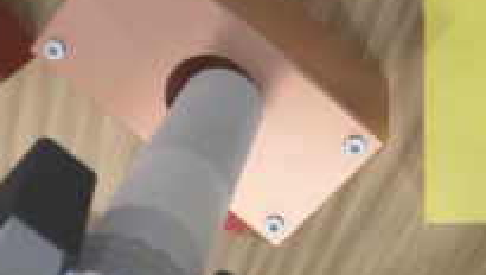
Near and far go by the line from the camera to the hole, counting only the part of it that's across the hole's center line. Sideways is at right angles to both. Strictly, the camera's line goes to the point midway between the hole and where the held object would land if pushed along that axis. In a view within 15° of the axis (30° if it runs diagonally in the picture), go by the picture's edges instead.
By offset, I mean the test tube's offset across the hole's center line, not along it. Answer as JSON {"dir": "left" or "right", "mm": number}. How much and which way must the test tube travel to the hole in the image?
{"dir": "left", "mm": 3.2}

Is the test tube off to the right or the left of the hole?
It's off to the right.

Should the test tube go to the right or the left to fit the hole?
It should go to the left.
